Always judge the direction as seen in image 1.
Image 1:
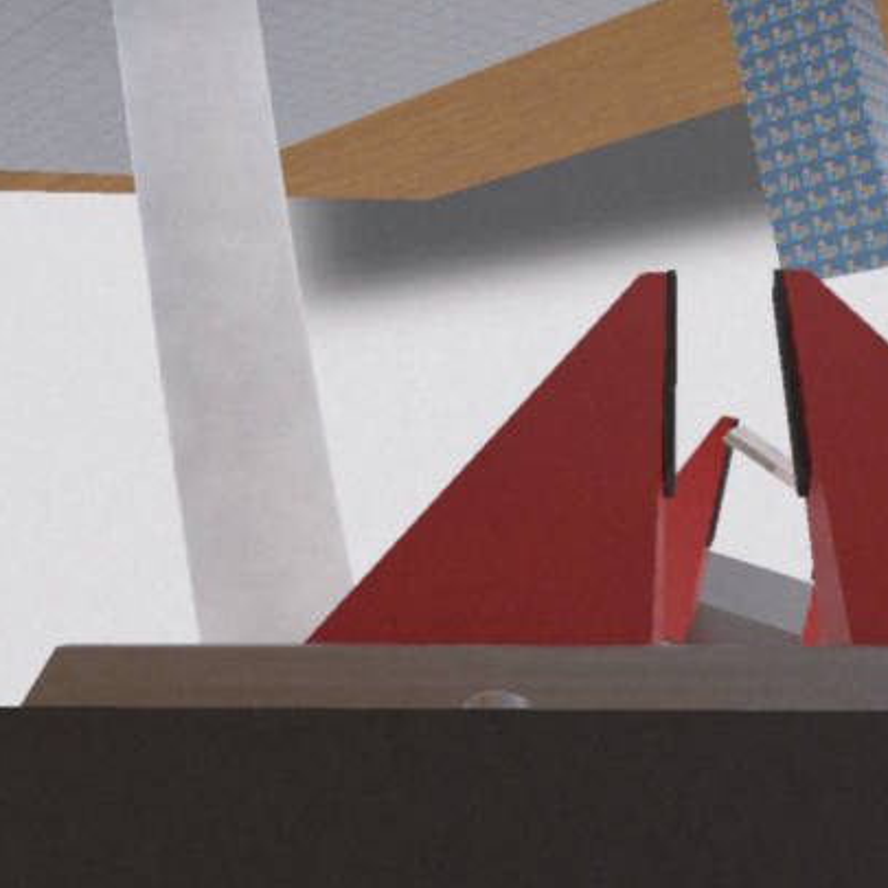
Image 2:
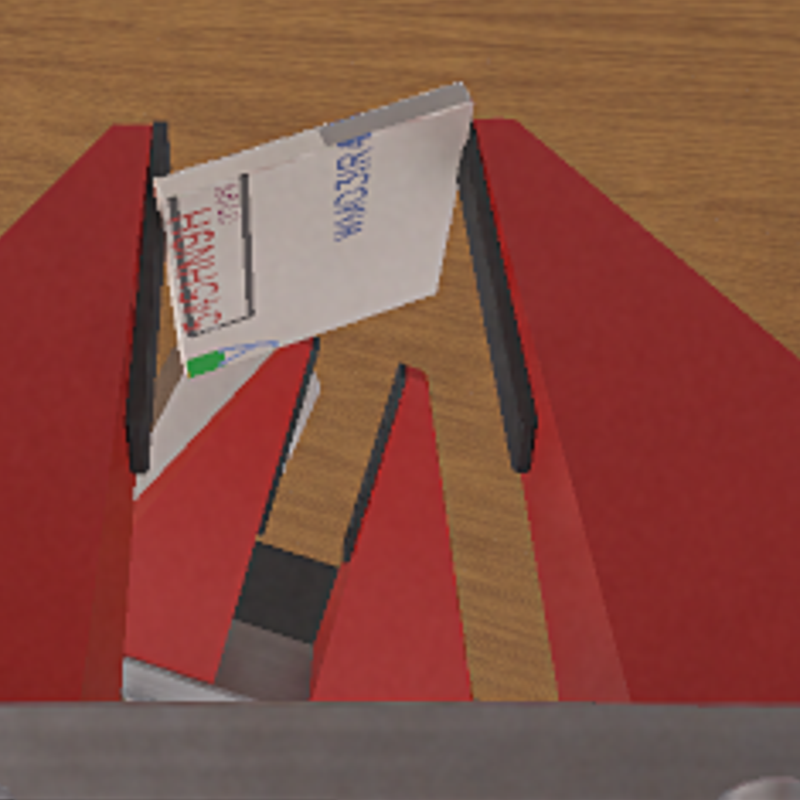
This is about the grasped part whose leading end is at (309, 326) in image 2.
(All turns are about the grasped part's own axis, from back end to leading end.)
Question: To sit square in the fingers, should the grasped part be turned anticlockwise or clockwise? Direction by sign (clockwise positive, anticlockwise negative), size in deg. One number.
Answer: -19.5
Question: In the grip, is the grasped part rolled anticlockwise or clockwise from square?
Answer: Clockwise
